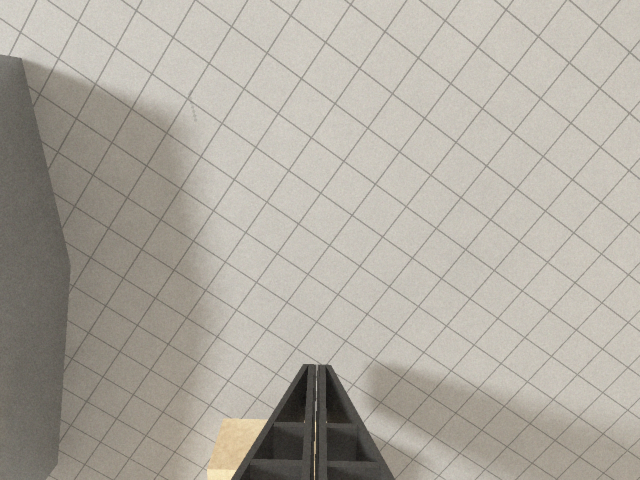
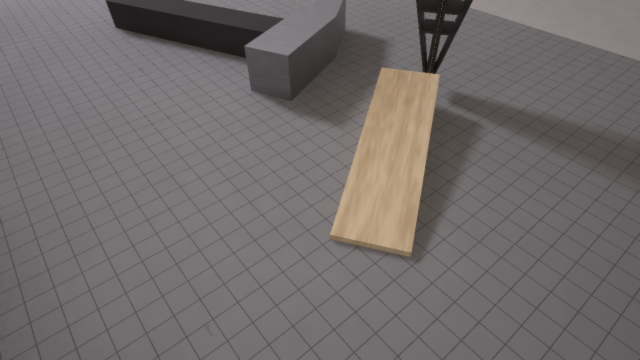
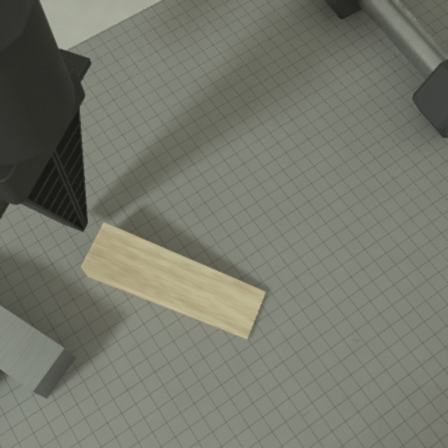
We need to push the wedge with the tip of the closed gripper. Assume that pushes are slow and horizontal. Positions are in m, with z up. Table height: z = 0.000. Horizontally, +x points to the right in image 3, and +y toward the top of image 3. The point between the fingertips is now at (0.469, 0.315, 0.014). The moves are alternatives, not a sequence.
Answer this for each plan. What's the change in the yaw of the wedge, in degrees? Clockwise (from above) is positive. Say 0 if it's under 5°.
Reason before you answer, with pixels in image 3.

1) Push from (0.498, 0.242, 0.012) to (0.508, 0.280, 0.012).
Center of mass: (154, 273)
Path: (109, 326) to (128, 272)
Looking along the push, its line passes 0.017 m left of the center of mass.
Pushing on the left turns it clockwise.
Answer: 12

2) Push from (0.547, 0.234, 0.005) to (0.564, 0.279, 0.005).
Center of mass: (154, 273)
Path: (185, 340) to (211, 276)
Looking along the push, its line passes 0.037 m right of the center of mass.
Pushing on the right turns it counterclockwise.
Answer: -32

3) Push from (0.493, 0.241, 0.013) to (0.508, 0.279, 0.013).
Center of mass: (154, 273)
Path: (102, 327) to (128, 273)
Looking along the push, its line passes 0.015 m left of the center of mass.
Pushing on the left turns it clockwise.
Answer: 11

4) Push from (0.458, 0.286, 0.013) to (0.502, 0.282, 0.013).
Center of mass: (154, 273)
Path: (55, 264) to (119, 268)
The line of the push goes through the center of mass.
That leaves almost no lever to turn it.
Answer: 0

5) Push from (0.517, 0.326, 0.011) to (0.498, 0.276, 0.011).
Center of mass: (154, 273)
Path: (145, 211) to (113, 277)
Looking along the push, its line passes 0.024 m right of the center of mass.
Pushing on the right turns it counterclockwise.
Answer: -31

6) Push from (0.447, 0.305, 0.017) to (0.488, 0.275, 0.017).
Center of mass: (154, 273)
Path: (42, 235) to (97, 276)
Looking along the push, its line passes 0.026 m right of the center of mass.
Pushing on the right turns it counterclockwise.
Answer: -9
